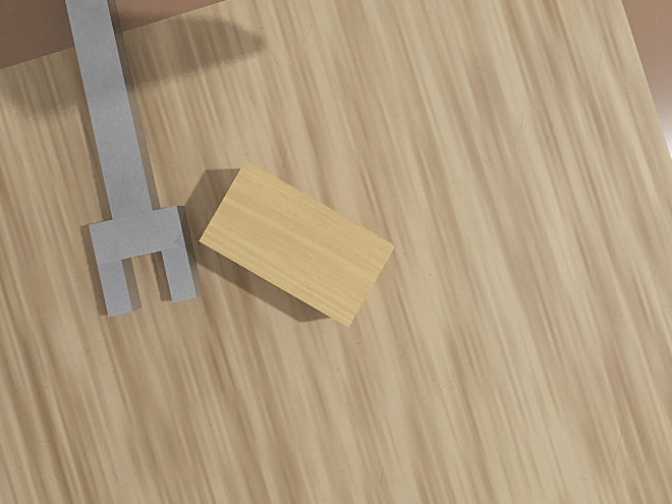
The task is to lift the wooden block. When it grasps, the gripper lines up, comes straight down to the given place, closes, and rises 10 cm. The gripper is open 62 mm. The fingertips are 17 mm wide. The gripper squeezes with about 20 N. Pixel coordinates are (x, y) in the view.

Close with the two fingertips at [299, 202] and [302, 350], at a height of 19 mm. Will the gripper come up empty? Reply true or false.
true
